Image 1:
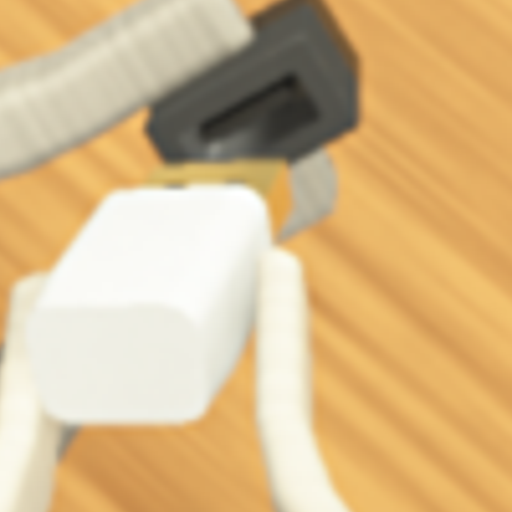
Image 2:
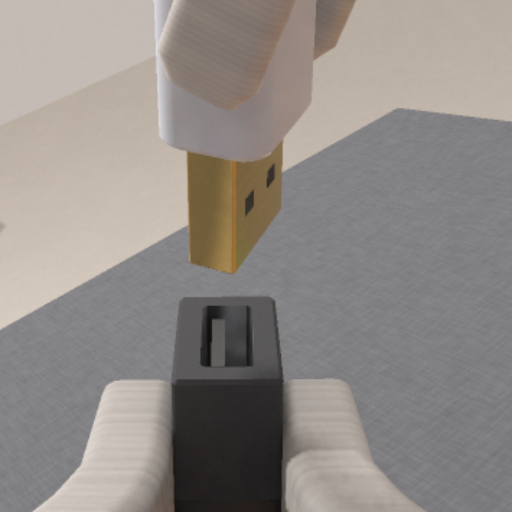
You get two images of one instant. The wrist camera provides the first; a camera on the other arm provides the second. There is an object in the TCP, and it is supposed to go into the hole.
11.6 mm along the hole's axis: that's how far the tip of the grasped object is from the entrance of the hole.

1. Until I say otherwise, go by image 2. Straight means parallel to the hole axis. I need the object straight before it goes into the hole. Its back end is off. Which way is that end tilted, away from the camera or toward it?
Toward the camera.
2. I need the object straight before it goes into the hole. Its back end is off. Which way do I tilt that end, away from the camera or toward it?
Away from the camera.
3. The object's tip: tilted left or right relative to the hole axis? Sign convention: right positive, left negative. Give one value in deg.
0
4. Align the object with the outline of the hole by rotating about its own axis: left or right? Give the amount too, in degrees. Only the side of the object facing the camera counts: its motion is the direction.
right, 23°
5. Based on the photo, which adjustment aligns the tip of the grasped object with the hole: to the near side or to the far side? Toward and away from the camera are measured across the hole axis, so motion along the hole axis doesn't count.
far side
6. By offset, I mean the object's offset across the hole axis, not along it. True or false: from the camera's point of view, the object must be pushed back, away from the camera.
True
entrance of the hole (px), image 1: (249, 127)
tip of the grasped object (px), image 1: (223, 186)
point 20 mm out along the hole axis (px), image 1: (235, 193)
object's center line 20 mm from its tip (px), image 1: (162, 286)
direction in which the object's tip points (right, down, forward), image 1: [0.31, -0.33, 0.89]
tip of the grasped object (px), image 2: (237, 236)
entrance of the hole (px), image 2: (227, 334)
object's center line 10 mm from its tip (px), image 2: (237, 142)
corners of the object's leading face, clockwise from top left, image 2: (239, 200), (281, 209), (234, 276), (188, 264)
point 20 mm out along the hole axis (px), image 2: (226, 143)
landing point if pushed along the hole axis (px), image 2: (237, 346)
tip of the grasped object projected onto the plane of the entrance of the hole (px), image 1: (232, 148)
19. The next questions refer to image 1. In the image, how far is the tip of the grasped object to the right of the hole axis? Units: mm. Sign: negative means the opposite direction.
-1
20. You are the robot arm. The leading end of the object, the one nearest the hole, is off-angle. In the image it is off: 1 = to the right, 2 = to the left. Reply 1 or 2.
1
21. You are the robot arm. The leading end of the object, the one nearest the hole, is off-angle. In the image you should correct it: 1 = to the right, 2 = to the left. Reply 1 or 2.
2
